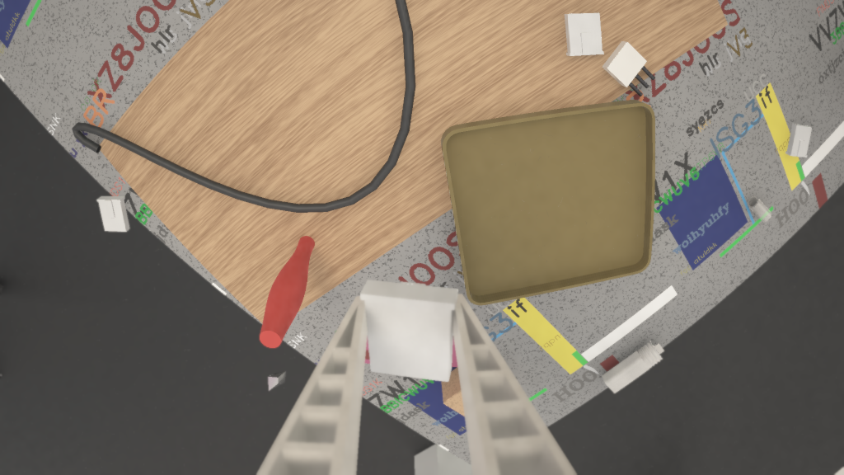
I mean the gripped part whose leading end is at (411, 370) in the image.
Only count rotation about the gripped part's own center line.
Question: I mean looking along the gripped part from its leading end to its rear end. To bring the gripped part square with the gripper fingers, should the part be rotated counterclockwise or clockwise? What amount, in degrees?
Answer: 13 degrees clockwise

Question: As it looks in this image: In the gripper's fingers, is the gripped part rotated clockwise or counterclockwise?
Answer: clockwise
